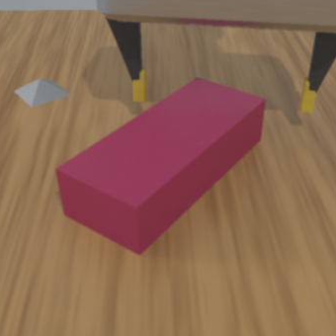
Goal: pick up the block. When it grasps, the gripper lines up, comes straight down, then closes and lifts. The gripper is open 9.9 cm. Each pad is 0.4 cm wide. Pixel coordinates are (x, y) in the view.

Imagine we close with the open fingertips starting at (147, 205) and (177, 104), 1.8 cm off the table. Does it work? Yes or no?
No
